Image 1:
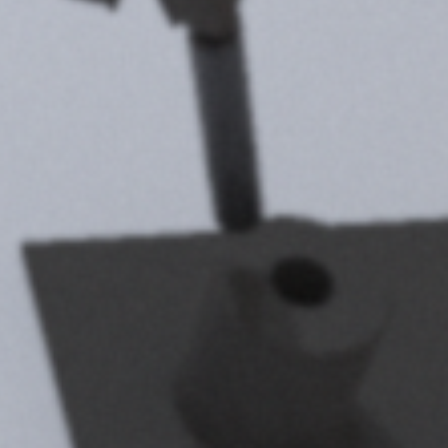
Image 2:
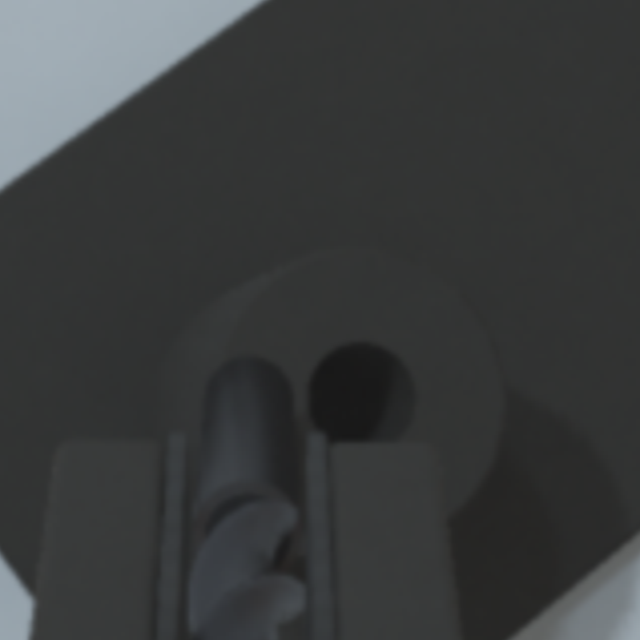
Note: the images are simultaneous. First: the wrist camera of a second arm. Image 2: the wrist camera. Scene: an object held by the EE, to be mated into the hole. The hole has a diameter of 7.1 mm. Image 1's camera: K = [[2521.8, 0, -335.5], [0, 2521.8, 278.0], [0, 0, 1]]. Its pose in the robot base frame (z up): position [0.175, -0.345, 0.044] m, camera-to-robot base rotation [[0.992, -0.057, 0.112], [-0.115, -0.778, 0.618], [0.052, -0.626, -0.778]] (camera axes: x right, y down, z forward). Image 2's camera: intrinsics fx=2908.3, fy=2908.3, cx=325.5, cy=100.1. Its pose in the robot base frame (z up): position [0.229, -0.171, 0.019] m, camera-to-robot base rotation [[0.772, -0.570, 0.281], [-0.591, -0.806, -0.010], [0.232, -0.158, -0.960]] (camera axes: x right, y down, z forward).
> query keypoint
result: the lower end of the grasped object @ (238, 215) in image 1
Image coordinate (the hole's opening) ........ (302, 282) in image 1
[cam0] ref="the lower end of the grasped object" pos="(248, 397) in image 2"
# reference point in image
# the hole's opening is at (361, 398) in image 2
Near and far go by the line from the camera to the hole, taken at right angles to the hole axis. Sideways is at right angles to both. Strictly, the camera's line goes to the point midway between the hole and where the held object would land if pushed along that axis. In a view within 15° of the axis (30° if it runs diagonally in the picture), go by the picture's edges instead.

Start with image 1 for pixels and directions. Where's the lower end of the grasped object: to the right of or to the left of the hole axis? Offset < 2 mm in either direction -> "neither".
left
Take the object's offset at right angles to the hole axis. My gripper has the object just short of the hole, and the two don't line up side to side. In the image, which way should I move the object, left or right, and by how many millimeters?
Right, 8.5 mm
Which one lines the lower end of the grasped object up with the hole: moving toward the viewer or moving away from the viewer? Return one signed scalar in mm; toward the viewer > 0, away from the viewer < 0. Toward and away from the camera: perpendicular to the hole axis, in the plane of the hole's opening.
+0.6
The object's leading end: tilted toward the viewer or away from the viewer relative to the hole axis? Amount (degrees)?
away, 14.1°
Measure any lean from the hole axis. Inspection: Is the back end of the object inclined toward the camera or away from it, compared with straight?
The back end is inclined 14.1° toward the camera.
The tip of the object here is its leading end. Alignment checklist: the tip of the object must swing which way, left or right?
left
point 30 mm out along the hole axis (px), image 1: (380, 87)
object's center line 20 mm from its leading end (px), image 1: (224, 107)
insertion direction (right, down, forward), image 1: [-0.05, 0.63, 0.78]
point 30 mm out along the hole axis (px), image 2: (499, 364)
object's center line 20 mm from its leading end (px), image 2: (248, 474)
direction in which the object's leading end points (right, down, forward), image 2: [-0.03, -0.10, 0.99]
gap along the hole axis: 5.8 mm
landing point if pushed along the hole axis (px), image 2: (229, 403)
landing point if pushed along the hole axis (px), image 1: (226, 250)
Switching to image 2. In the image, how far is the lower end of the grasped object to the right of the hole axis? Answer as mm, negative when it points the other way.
-8.5
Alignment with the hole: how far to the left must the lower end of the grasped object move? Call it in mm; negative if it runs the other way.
-8.5
